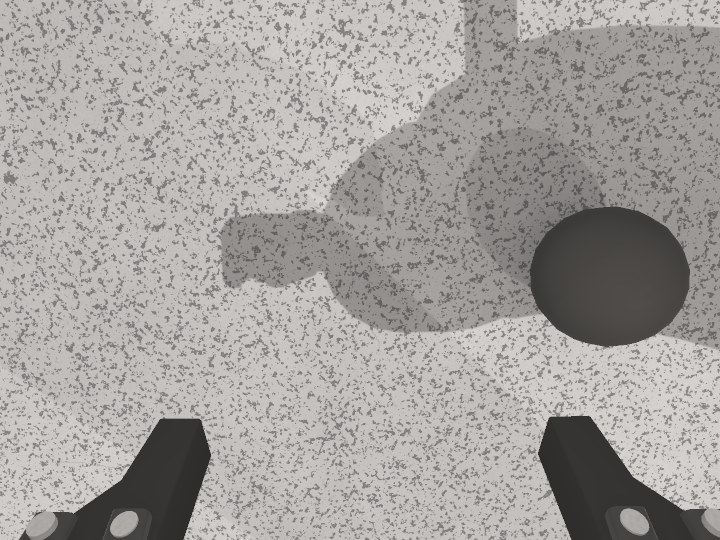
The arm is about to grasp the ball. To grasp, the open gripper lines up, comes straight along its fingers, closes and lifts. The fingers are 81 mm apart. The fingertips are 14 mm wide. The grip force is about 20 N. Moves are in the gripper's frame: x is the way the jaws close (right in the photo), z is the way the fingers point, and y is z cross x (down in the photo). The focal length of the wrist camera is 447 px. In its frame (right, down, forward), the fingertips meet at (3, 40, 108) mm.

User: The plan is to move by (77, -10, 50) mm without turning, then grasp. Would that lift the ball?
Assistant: Yes.

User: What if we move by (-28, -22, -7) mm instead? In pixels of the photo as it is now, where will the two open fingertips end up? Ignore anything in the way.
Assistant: (34, 398) and (436, 396)

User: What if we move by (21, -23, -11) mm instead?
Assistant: (274, 406) and (695, 403)

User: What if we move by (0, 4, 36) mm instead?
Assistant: (242, 349) and (500, 347)

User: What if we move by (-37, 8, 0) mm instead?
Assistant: (67, 461) and (389, 459)
